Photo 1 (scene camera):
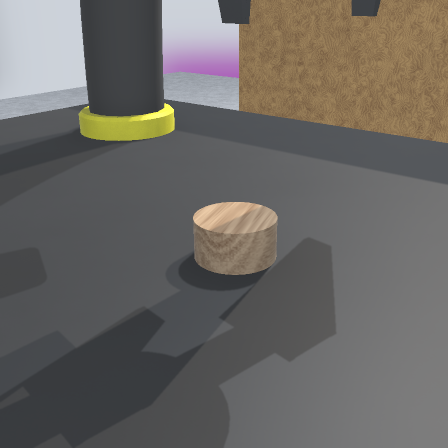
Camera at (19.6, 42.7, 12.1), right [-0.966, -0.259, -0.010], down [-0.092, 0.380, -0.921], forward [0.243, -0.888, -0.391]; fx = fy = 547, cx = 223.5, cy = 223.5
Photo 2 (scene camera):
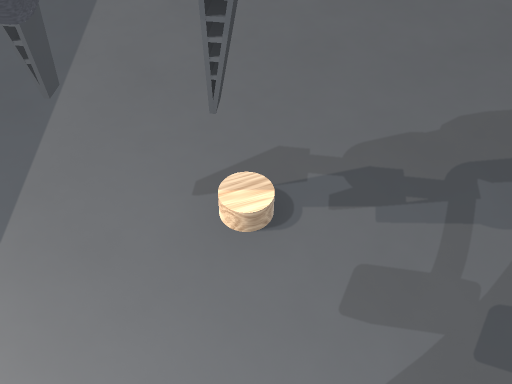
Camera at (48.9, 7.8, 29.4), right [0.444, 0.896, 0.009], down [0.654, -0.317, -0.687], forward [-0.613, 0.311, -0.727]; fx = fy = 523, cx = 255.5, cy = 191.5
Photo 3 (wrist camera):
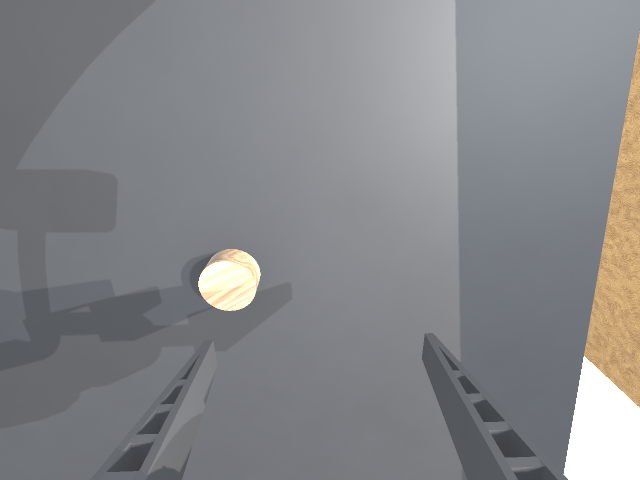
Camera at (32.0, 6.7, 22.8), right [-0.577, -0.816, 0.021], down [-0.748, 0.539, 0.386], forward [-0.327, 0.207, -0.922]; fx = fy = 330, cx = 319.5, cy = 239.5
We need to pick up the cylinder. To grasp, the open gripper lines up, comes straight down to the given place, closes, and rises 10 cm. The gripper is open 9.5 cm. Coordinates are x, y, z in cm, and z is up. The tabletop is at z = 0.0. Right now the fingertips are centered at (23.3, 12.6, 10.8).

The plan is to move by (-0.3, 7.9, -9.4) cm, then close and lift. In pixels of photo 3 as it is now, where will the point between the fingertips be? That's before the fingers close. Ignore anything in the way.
(236, 316)

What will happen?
The fingers miss it, and close on air.

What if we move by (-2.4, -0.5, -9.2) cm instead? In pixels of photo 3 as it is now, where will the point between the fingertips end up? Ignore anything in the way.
(340, 280)

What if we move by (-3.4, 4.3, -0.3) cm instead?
(290, 424)

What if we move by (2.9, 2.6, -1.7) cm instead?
(242, 313)
